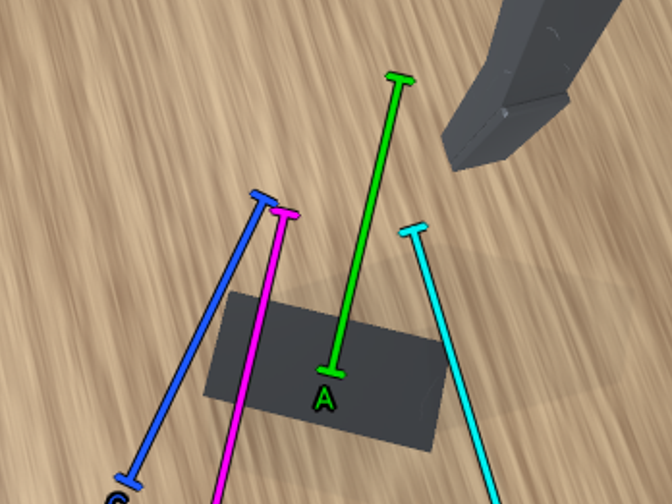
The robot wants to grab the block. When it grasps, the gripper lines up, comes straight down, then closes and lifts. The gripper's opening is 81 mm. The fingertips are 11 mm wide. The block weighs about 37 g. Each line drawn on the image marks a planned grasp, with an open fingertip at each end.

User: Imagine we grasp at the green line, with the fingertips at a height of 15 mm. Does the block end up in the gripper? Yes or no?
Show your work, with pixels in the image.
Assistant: Open fingertips: (331, 372) and (400, 78)
Way in: a finger hits the block at (360, 381).
Answer: No
